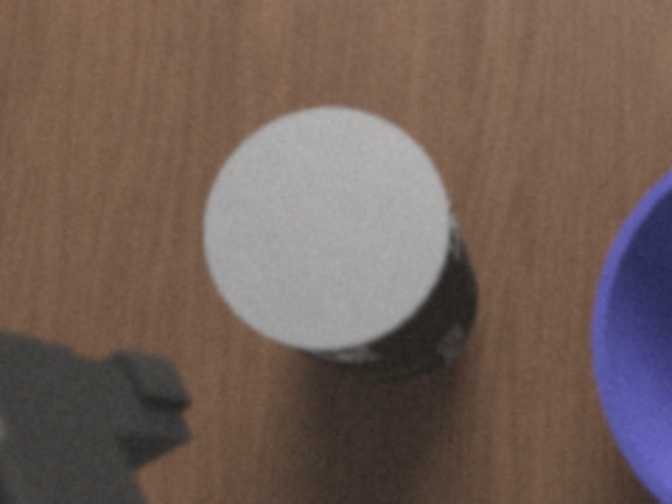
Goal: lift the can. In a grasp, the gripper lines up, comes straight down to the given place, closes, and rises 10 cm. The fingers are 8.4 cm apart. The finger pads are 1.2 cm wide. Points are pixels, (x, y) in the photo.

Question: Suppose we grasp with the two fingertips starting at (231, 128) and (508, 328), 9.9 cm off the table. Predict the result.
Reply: It's held firmly, and lifts cleanly.
